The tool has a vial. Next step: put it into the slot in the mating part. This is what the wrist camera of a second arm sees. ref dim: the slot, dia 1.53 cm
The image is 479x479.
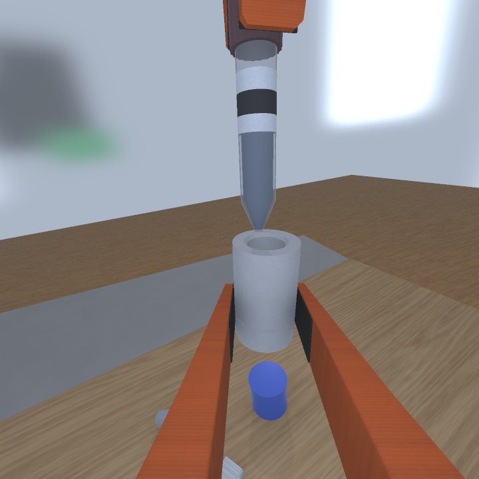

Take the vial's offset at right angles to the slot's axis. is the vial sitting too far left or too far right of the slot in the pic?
too far left
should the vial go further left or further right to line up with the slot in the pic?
further right
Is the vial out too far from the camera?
Yes
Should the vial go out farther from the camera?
No
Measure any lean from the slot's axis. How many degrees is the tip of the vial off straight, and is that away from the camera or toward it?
4°, toward the camera
